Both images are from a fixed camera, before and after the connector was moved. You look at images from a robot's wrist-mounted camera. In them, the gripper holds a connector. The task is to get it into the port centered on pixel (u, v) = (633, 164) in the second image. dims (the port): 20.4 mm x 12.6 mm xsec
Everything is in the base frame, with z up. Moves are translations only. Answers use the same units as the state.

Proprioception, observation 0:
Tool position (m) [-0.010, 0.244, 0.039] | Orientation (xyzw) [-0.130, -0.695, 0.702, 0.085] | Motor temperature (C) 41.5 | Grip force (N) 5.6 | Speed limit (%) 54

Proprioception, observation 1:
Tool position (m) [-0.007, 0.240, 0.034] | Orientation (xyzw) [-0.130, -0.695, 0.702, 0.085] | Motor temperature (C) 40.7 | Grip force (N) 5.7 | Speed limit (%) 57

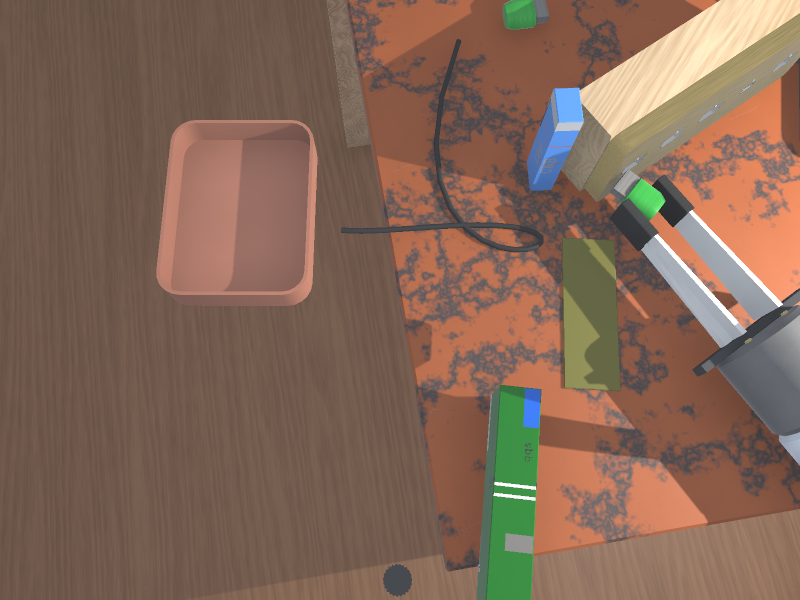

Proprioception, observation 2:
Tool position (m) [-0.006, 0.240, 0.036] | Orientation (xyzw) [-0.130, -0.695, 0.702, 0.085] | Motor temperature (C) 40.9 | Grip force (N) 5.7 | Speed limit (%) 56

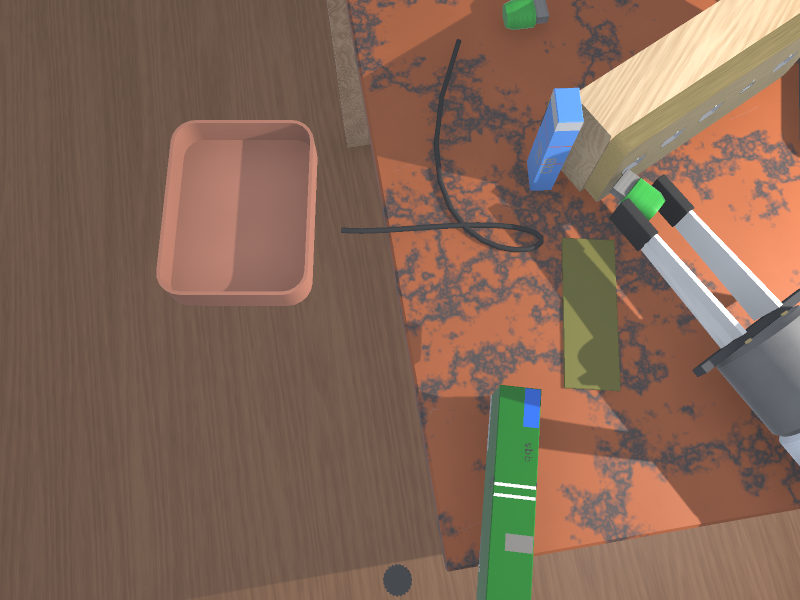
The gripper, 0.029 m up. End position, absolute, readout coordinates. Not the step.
[-0.006, 0.240, 0.065]
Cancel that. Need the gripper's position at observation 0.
[-0.010, 0.244, 0.039]
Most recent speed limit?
56%
